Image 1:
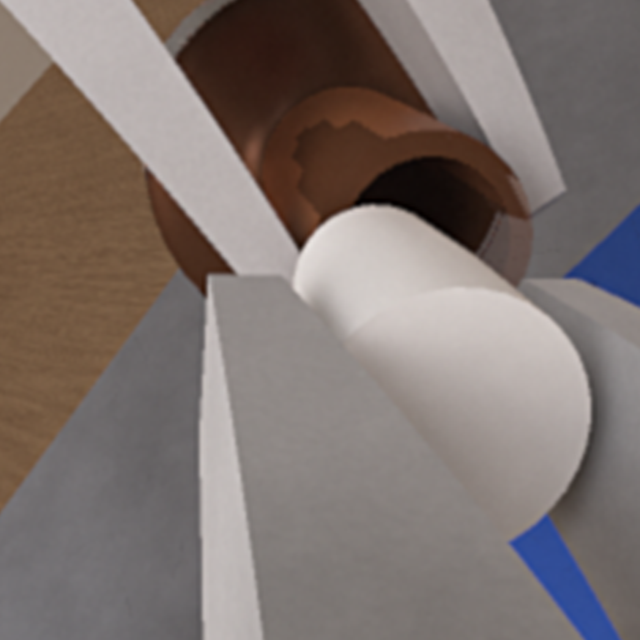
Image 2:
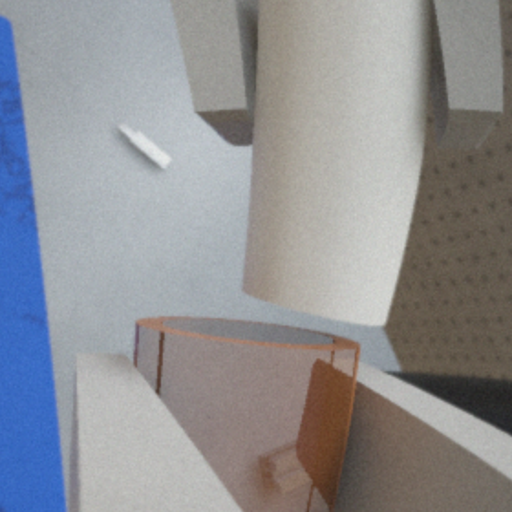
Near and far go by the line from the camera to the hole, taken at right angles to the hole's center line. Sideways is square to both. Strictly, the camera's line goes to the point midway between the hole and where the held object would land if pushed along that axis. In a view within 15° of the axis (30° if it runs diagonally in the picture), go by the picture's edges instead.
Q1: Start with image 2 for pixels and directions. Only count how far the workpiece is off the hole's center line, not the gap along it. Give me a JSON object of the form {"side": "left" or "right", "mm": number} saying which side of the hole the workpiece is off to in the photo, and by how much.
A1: {"side": "right", "mm": 9}
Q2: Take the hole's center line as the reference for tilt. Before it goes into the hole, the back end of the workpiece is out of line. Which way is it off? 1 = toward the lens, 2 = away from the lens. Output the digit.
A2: 1
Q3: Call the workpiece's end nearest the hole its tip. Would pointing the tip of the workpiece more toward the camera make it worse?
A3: No
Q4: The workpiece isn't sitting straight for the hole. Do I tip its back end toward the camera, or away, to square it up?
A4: Away
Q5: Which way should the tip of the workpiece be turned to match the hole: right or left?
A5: Right
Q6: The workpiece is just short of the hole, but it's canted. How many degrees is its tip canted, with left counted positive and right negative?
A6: +6°
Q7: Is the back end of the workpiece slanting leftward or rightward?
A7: It slants rightward.
